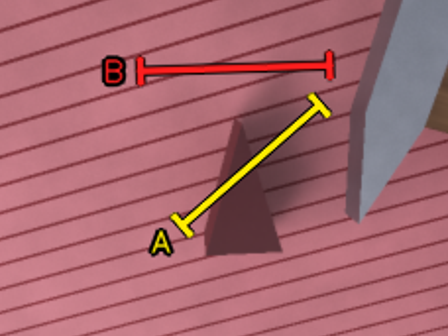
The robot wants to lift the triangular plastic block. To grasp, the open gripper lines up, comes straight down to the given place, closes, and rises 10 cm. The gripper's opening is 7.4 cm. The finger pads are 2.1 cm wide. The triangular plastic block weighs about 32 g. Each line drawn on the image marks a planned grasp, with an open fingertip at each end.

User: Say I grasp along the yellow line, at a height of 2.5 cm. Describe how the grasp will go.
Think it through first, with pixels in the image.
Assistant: Open fingertips: [182, 225] and [319, 105]
Way in: clear.
The fingers overlap it by 1.8 cm from their tips.
Width at the pads: 2.2 cm
Once gripped, the pads press on it about 20° from head-on.
Weight: about 32 g
Center of mass: [239, 203], 1.0 cm horizontally from the middle of where it's gripped
The pads can hold that.
Answer: It's held firmly, and lifts cleanly.
